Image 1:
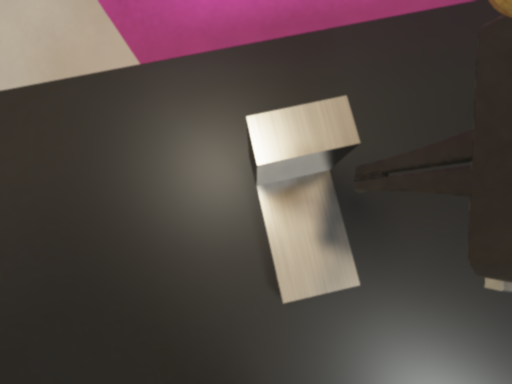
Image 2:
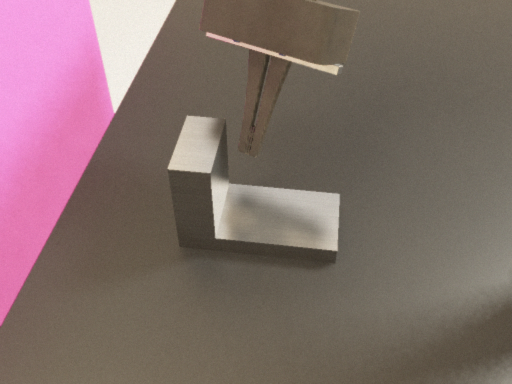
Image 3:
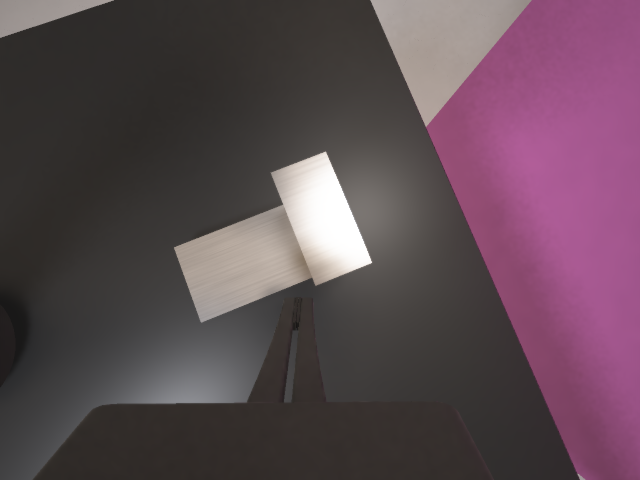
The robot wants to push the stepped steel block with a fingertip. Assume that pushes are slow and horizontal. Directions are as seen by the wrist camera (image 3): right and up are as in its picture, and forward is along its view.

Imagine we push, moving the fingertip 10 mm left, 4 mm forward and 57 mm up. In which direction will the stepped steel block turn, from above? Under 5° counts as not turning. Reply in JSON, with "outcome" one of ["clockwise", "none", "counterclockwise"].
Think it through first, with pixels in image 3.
The push goes from [298, 300] to [283, 204].
In image 3, it goes mostly up.
The center of mass is at [290, 241].
The push's line passes through the center of mass.
Pushing up, through the center of mass, slides it with almost no turn.
Answer: {"outcome": "none"}

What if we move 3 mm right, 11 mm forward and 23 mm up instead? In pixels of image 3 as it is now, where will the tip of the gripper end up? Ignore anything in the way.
[304, 259]

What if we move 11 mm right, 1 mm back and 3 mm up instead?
[318, 296]

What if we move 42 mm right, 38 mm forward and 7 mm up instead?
[360, 277]

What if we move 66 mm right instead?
[412, 300]

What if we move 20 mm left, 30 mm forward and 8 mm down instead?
[273, 302]

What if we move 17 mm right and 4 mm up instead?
[328, 294]

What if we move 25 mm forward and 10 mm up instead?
[302, 276]
